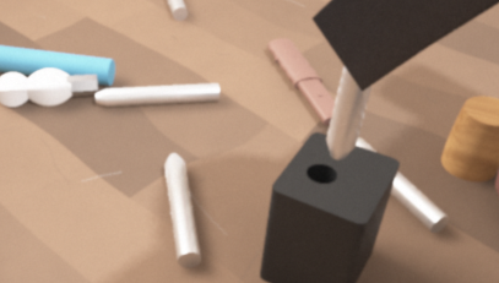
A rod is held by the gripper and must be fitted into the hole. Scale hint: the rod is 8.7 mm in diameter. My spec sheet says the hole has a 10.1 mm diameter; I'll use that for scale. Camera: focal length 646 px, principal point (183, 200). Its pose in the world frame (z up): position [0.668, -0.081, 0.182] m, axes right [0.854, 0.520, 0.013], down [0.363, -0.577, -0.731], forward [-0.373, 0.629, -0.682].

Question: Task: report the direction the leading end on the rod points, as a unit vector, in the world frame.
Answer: [-0.01, -0.05, -1.00]
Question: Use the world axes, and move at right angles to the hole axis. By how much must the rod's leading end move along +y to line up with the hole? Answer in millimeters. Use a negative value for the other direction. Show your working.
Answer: Move right ≈ -3.6 mm, along [0.97, 0.25, 0.00]
Move to the far side ≈ 11.0 mm, along [-0.25, 0.97, 0.00]
y: -3.6 × 0.25 + 11.0 × 0.97 = 9.8 mm
Final answer: +9.8
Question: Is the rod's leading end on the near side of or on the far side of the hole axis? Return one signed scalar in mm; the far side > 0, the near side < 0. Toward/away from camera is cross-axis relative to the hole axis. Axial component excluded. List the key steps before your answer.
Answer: Leading end at (337, 155), hole at (321, 173)
Gap along the axis ≈ 17.0 mm
Pushed straight in, it lands at (328, 197)
Its miss has a component of 22.1 px to the near side
Scale that way ≈ 2.01 px/mm
Offset = 22.1 / 2.01 = 11.0 mm
Final answer: -11.0
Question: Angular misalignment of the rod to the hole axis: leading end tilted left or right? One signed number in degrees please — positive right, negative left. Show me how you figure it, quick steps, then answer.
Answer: Leading end at (337, 155)
20 mm back along its center line: (352, 97)
If it were straight, that would be at (350, 99)
The difference has a component of 1.8 px right
At about 3.7 px/mm, that's 1.8 / 3.7 = 0.5 mm
Its top leans asin(0.5 / 20) = 1° that way, so its leading end points left
Final answer: -1
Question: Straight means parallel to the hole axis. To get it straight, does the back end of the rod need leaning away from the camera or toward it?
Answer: Toward the camera
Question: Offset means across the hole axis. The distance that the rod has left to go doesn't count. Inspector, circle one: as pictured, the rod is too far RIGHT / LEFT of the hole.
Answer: Right
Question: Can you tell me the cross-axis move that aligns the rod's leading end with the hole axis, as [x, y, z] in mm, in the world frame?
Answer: [-6.2, 9.7, 0.0]
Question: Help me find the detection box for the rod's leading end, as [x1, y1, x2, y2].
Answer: [330, 151, 345, 160]
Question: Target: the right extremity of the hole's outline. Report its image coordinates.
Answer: (337, 176)
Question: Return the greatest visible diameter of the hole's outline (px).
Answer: 31 px
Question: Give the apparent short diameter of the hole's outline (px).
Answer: 19 px
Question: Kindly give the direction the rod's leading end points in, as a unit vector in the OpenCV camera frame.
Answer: [-0.05, 0.75, 0.65]
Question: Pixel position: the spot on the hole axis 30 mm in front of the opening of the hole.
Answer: (338, 97)
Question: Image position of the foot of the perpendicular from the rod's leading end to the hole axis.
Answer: (330, 132)
